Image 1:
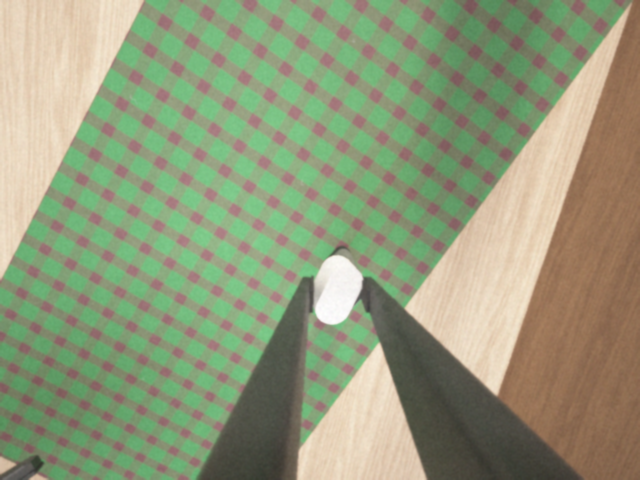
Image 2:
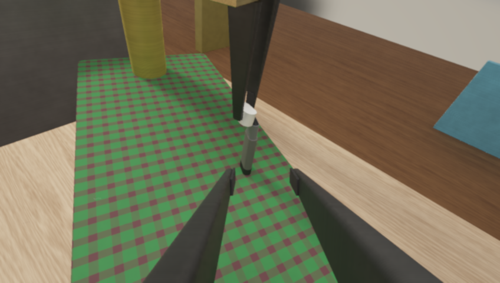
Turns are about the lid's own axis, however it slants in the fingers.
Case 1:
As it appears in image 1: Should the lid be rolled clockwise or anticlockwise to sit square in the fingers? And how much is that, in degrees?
26° anticlockwise

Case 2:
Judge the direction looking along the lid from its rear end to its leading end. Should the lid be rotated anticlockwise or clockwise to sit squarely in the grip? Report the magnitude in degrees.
26° anticlockwise

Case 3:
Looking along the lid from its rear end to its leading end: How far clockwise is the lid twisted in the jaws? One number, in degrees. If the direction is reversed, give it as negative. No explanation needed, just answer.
26

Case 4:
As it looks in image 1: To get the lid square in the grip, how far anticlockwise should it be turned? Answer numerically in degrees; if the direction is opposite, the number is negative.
26
